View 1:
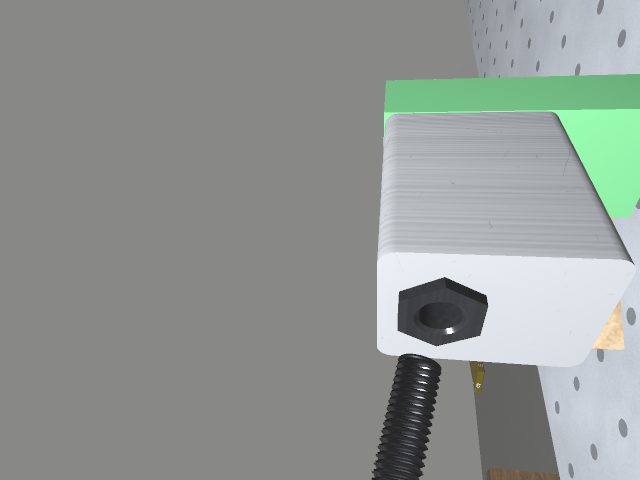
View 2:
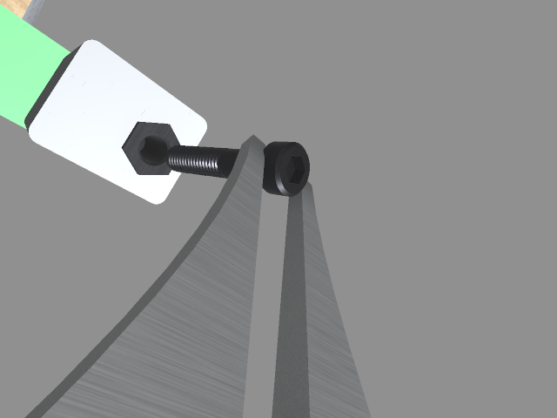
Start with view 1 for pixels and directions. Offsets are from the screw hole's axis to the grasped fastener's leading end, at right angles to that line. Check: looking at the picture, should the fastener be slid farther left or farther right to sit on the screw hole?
Farther right

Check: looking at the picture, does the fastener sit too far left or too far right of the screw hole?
Too far left

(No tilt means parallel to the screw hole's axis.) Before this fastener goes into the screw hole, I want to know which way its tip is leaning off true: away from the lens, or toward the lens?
Toward the lens

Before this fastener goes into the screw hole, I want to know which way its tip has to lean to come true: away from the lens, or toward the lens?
Away from the lens

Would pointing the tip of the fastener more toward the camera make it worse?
Yes

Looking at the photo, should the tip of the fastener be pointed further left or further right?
It should be pointed further left.

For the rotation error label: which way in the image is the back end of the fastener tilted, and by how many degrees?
Left, 13°

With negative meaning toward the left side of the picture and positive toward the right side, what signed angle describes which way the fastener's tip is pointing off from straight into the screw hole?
+13°
